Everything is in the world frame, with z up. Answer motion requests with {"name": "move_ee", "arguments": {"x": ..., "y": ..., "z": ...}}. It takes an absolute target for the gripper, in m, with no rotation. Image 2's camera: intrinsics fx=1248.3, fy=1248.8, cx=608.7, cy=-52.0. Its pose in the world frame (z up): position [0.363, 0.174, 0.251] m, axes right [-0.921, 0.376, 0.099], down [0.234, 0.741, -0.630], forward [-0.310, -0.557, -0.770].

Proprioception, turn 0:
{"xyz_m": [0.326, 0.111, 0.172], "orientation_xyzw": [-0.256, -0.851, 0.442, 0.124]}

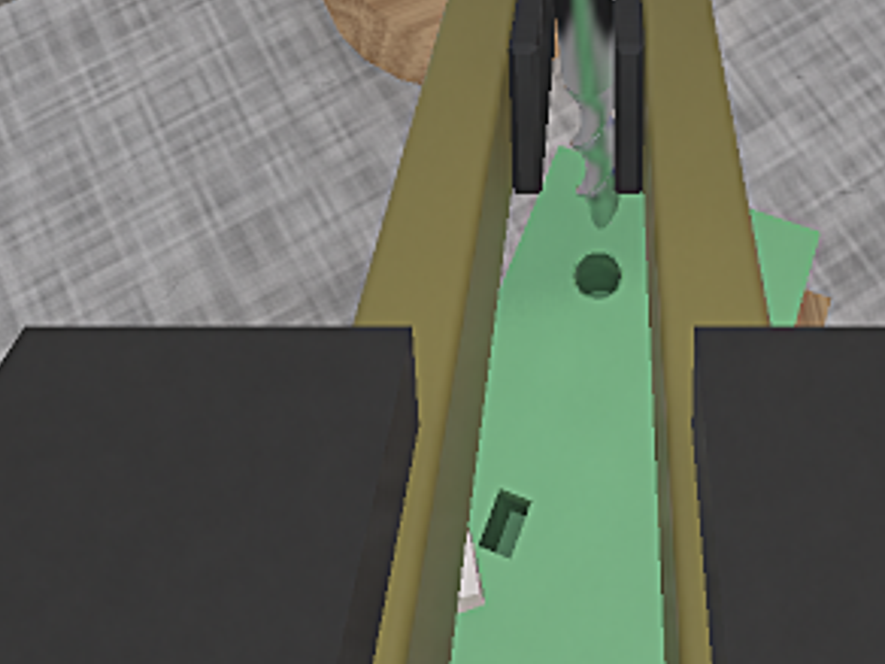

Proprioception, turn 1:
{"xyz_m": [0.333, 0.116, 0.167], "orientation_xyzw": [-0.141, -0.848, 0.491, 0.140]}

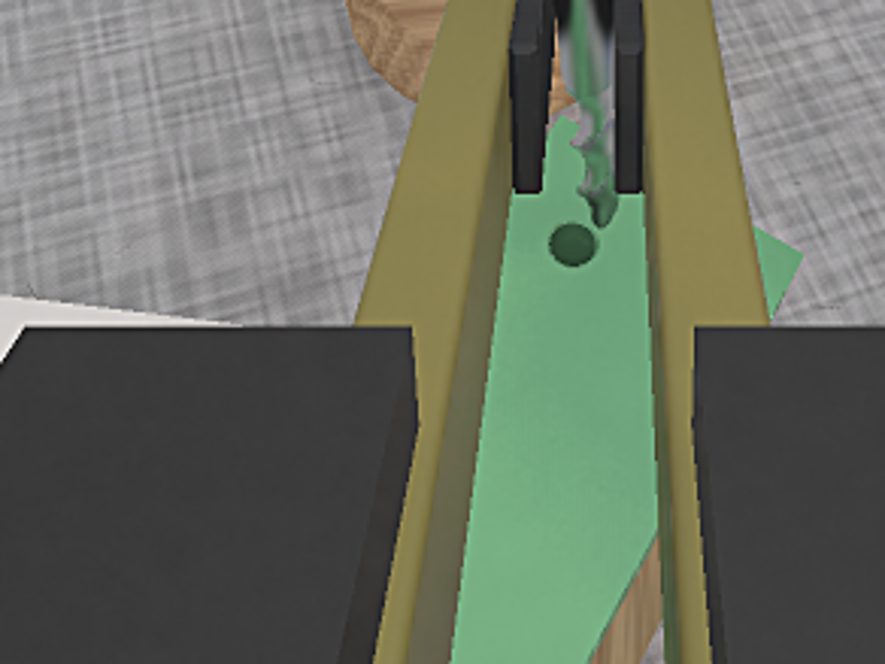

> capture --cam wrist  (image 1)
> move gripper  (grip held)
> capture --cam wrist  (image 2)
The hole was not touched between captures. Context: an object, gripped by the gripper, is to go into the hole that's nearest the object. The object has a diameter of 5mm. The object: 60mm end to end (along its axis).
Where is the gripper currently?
[0.333, 0.116, 0.167]
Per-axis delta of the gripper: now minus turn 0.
[0.007, 0.005, -0.005]
